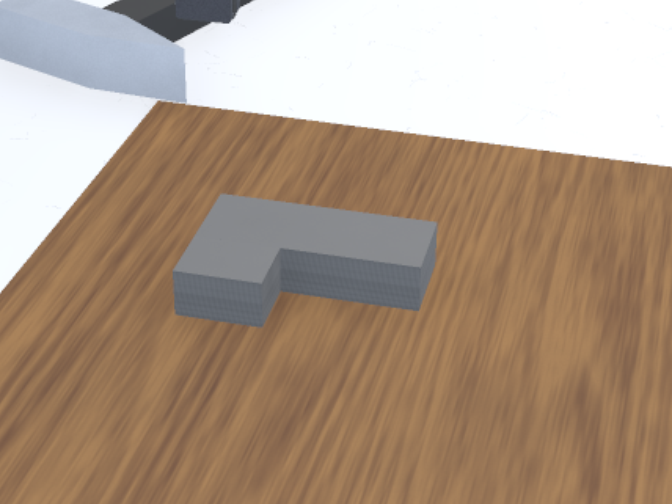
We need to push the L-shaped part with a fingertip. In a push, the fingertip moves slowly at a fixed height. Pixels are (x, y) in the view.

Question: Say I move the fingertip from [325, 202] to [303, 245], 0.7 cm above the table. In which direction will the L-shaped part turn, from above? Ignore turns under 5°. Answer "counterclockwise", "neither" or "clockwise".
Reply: neither
